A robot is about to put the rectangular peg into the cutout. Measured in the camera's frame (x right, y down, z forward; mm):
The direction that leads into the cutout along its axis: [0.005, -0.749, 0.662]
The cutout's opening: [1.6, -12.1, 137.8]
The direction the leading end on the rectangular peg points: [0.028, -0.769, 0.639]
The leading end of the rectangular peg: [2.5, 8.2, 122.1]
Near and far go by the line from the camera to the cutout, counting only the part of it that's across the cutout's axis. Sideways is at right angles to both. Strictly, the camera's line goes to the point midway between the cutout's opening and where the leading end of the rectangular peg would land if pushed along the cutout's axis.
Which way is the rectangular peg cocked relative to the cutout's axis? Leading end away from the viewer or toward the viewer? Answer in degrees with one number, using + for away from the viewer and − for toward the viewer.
-2
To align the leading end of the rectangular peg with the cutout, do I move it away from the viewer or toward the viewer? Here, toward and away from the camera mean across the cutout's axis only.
Toward
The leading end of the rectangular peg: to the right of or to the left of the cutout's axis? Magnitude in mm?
1 mm right
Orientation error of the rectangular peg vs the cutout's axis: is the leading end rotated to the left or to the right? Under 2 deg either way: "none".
none
